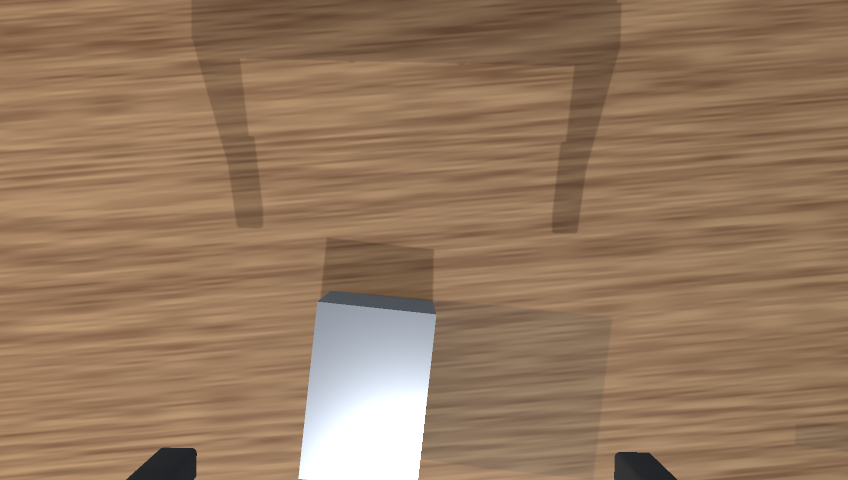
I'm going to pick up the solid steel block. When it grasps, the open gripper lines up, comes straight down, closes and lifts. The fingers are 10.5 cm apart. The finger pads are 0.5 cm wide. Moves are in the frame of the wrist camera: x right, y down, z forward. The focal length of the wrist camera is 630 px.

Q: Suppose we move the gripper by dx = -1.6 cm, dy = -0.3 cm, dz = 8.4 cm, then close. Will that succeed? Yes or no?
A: Yes
